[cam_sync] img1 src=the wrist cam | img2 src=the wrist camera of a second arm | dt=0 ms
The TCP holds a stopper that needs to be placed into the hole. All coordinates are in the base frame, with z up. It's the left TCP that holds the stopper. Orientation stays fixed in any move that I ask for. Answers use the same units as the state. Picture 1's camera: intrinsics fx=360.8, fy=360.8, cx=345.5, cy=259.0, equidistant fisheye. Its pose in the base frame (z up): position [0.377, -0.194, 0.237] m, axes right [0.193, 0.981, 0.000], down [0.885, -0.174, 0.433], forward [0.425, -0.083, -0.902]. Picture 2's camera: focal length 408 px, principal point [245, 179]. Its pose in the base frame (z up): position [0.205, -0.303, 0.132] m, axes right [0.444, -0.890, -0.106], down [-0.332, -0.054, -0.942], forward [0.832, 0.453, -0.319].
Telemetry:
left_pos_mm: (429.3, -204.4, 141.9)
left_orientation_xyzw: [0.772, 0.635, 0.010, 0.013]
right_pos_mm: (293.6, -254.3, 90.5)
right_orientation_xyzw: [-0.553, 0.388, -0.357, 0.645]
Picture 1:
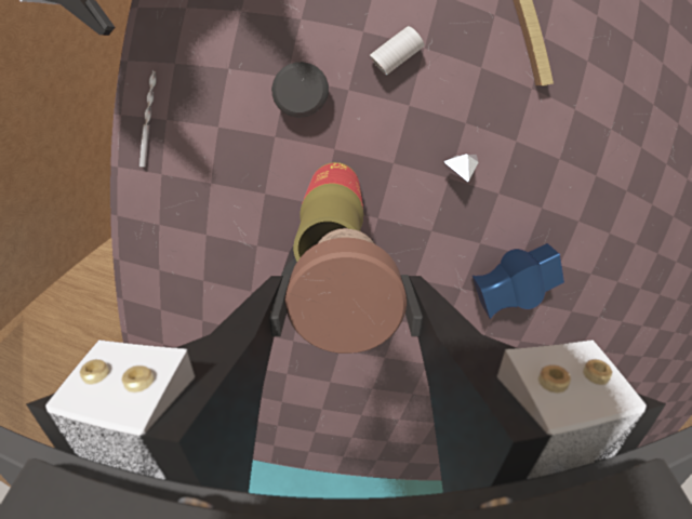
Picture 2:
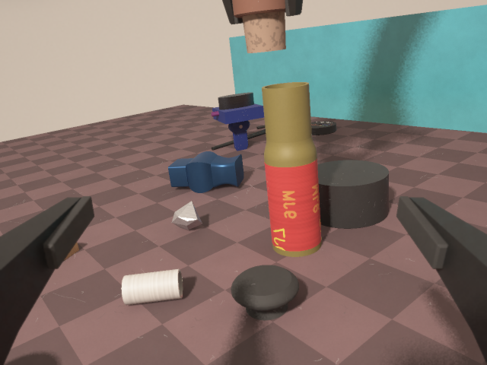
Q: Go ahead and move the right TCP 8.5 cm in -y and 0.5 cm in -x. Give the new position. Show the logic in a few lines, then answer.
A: Now at (293.6, -254.3, 90.5)
Move by (-5.0, -85.0, 0.0)
x: 293.6 - 5.0 = 288.6
y: -254.3 - 85.0 = -339.3
z: 90.5 + 0.0 = 90.5
Final answer: (288.6, -339.3, 90.5)
